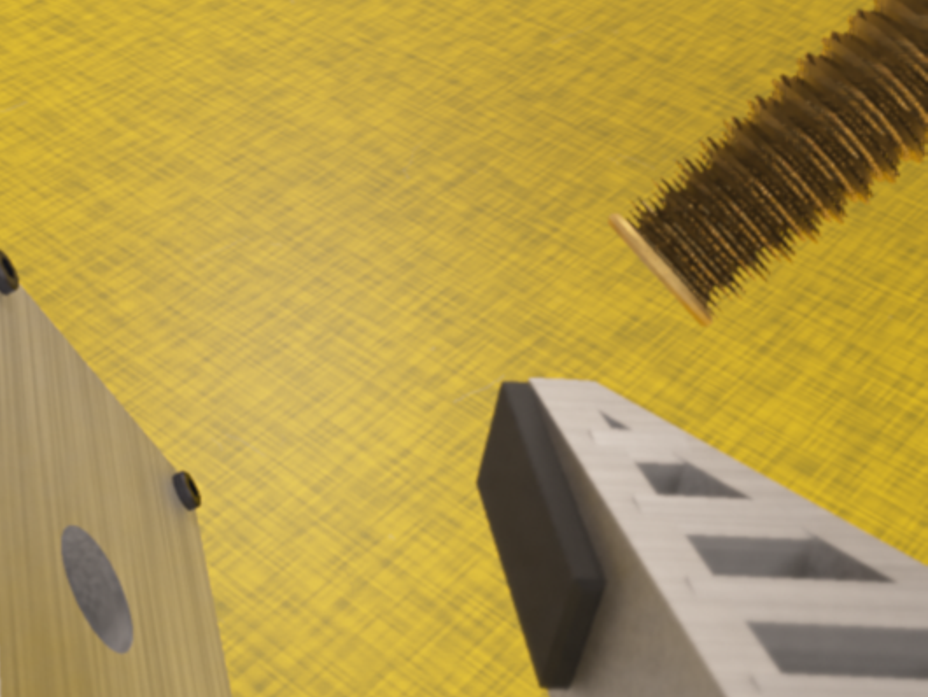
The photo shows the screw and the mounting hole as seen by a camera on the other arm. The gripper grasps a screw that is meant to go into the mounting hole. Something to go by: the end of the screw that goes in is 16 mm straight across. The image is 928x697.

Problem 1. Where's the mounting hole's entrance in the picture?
(97, 588)
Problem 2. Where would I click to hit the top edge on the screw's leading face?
(608, 223)
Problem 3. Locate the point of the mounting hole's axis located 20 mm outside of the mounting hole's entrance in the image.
(246, 520)
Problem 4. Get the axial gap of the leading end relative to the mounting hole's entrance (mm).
70.8 mm
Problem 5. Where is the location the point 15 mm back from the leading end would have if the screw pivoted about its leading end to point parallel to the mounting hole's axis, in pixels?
(797, 207)
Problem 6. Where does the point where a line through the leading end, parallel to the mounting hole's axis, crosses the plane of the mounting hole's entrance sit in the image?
(82, 544)
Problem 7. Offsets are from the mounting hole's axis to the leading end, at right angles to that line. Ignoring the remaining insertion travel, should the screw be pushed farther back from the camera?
No.
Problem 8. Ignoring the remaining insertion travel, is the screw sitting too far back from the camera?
Yes.
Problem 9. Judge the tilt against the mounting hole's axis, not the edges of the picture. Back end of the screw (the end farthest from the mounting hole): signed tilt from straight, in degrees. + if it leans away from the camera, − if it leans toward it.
-4°
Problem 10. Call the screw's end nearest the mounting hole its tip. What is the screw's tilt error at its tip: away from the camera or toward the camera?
The tip is off by 4° away from the camera.
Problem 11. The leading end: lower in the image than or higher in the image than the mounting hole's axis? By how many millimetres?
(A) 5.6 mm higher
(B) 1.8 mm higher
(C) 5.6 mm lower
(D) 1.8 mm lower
A
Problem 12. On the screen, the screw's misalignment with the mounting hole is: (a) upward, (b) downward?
(a) upward
